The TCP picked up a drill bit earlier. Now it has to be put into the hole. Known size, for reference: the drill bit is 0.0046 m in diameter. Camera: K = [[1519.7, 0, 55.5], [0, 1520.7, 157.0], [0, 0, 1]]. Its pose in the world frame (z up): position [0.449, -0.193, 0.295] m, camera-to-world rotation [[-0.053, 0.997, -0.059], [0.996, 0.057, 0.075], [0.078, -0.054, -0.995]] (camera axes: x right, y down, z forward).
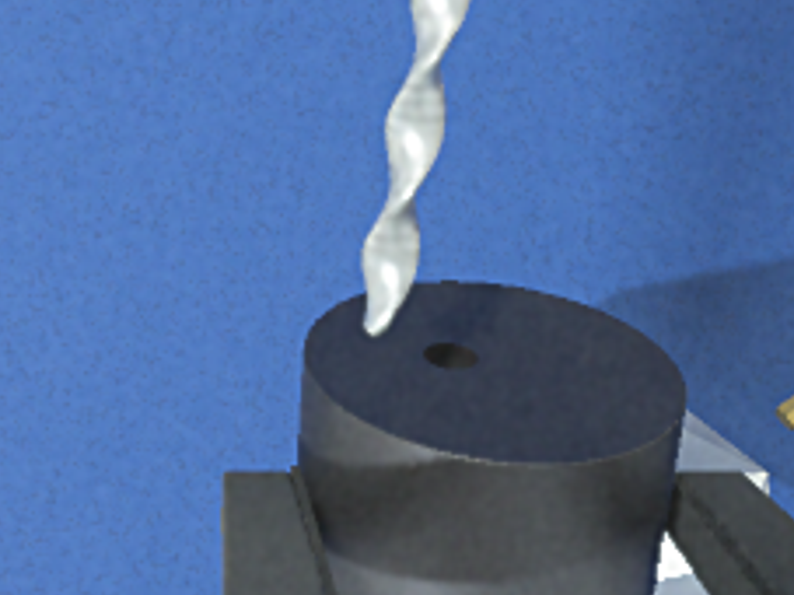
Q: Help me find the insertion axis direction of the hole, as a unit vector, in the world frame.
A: [0.90, 0.09, -0.42]
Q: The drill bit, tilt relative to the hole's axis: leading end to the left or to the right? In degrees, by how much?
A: 6° left
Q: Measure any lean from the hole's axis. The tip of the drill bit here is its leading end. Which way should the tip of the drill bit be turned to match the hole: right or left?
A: Right
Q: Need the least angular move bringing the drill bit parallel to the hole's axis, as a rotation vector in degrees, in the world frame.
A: [2, -1, 5]
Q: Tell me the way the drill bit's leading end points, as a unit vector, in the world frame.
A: [0.90, 0.00, -0.44]
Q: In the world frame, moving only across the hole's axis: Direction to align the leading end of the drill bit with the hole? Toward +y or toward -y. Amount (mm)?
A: 10.9 mm +y
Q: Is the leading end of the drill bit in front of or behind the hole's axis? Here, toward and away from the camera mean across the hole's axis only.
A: in front
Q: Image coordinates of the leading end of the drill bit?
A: (377, 321)
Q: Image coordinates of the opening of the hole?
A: (450, 356)
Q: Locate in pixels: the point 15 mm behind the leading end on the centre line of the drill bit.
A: (409, 156)
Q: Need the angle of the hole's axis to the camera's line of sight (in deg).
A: 62
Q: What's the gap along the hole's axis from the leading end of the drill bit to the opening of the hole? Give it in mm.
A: 10.9 mm
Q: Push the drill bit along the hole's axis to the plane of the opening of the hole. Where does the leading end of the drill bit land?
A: (368, 434)
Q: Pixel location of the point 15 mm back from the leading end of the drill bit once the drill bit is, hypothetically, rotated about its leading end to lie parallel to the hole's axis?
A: (390, 154)
